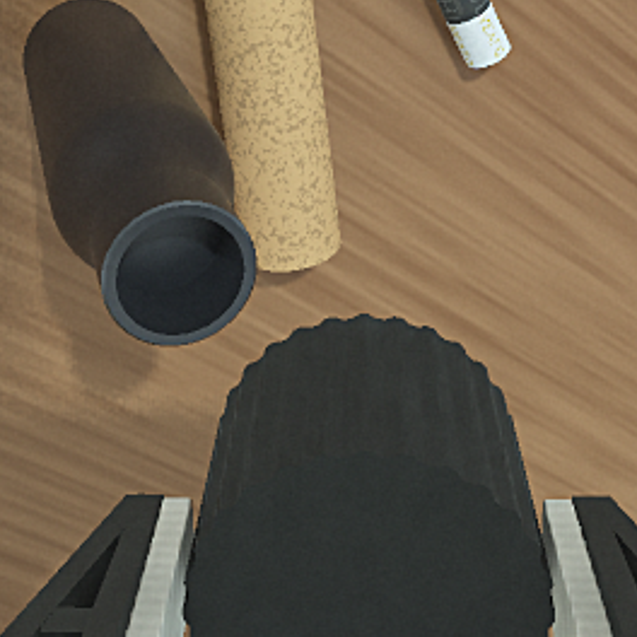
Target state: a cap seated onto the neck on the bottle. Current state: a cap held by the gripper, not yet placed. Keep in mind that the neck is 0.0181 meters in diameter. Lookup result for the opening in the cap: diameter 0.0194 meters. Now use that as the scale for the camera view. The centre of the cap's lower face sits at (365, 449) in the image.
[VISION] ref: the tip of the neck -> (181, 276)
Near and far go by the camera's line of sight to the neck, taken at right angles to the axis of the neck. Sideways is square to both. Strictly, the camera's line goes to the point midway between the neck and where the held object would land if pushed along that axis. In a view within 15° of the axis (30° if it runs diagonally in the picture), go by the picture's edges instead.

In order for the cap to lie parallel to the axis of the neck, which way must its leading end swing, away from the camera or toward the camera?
toward
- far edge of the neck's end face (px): (213, 336)
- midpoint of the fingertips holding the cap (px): (366, 534)
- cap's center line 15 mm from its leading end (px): (367, 580)
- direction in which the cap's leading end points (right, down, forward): [0.03, -0.24, 0.97]
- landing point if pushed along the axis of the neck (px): (252, 258)
